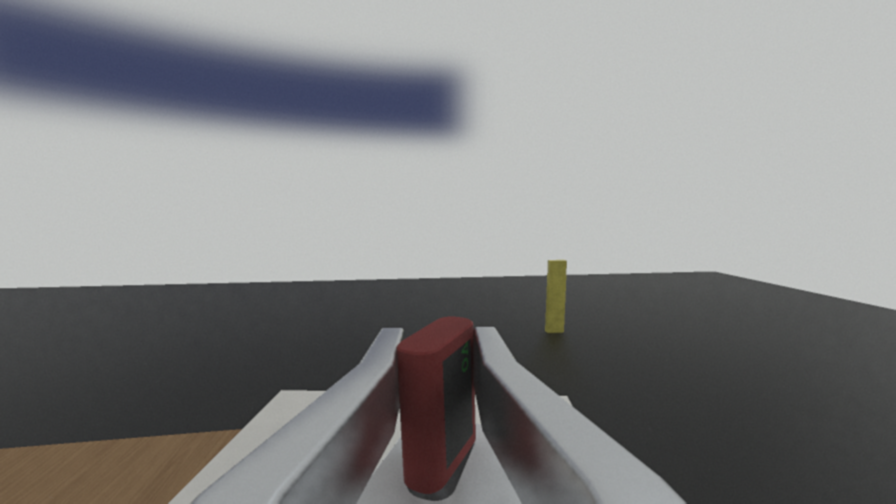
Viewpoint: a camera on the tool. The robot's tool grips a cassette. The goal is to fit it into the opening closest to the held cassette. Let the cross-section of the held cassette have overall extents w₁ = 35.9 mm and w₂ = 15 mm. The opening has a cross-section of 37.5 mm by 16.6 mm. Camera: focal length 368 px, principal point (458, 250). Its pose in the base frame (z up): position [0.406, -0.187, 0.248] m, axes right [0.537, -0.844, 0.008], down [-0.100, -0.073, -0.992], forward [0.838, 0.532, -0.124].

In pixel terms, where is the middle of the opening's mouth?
(443, 460)
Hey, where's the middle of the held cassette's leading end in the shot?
(442, 457)
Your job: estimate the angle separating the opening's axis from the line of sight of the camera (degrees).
53°
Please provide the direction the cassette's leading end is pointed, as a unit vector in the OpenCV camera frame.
[0.03, 0.99, 0.14]
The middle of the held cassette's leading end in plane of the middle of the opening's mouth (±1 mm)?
yes
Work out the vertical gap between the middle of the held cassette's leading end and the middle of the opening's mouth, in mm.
1 mm
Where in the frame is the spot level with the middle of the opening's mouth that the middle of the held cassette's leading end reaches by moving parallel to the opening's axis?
(442, 459)
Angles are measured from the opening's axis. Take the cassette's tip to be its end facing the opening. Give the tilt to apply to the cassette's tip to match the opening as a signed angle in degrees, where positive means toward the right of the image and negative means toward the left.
-2°
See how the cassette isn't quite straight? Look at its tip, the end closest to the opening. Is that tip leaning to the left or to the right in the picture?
Right
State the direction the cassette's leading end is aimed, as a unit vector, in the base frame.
[0.03, -0.02, -1.00]
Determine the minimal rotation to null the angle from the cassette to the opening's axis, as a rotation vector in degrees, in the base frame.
[1, 2, 0]
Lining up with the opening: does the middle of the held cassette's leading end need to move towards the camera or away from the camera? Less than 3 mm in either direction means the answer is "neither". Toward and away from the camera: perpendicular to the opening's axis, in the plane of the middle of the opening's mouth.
neither
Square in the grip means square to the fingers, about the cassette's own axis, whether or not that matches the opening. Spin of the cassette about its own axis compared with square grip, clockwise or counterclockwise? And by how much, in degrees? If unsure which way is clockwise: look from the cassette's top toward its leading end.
clockwise, 30°
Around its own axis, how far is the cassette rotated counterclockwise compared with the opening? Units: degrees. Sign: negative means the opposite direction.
-9
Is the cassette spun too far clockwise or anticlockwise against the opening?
clockwise
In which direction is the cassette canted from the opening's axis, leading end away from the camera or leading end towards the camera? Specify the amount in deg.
away, 1°
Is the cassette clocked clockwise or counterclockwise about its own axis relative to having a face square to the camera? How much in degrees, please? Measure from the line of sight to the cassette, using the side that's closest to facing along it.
clockwise, 31°
